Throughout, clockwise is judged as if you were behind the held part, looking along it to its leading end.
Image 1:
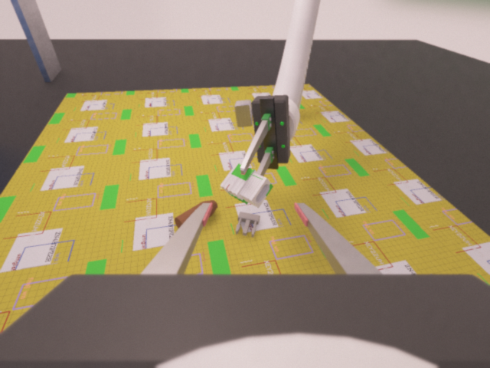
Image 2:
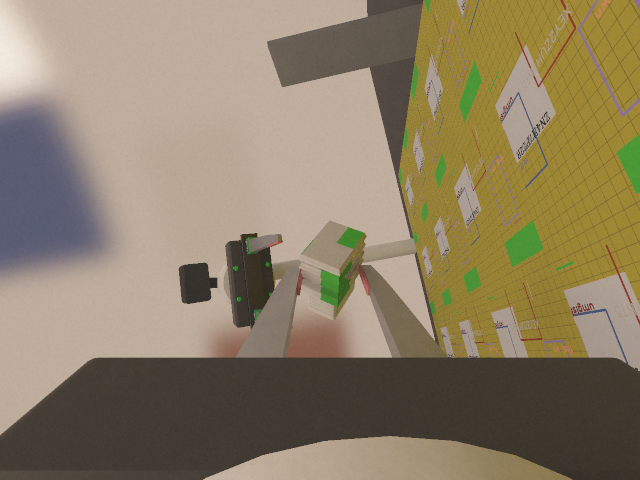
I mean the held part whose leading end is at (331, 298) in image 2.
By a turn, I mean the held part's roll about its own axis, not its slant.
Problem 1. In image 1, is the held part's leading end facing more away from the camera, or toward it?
toward
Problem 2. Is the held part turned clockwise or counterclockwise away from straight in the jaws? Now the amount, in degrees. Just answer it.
29° clockwise
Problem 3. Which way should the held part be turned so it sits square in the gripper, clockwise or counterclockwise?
counterclockwise
